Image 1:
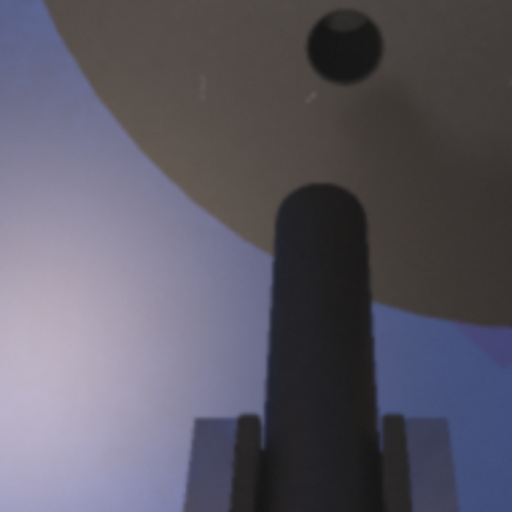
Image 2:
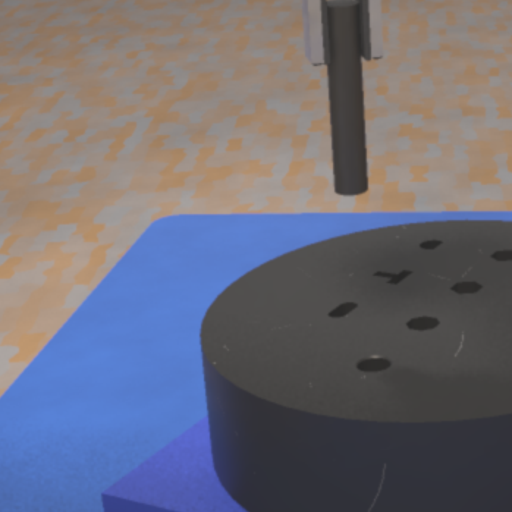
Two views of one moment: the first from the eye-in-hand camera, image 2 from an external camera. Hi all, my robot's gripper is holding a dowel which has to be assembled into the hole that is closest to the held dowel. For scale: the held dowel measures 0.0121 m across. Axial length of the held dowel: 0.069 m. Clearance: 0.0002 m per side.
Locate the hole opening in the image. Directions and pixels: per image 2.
(373, 363)
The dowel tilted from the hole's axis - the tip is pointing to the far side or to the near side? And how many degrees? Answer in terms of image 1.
2 degrees to the near side
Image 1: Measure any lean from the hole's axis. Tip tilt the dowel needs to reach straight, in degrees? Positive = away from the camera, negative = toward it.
+2°
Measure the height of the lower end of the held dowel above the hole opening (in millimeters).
69.5
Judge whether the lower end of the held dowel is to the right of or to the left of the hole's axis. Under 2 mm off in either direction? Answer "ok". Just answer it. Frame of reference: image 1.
left
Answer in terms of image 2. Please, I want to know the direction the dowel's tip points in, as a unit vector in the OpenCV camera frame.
[0.00, 0.95, 0.31]
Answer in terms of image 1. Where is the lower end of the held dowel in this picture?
(321, 224)
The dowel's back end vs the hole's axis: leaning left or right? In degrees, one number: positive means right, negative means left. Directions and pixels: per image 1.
0
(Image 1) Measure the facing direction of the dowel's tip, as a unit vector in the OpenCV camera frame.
[0.00, -0.60, 0.80]
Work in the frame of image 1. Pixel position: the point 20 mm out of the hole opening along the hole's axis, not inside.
(346, 89)
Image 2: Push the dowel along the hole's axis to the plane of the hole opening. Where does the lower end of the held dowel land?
(363, 365)
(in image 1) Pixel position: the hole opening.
(345, 48)
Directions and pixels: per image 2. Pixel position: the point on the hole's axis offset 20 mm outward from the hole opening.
(370, 314)
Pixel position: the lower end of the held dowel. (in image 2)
(351, 189)
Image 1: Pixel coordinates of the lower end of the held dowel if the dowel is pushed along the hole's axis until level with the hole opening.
(322, 46)
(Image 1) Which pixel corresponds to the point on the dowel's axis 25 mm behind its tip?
(321, 327)
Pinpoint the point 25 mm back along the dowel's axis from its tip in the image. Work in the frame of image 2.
(347, 123)
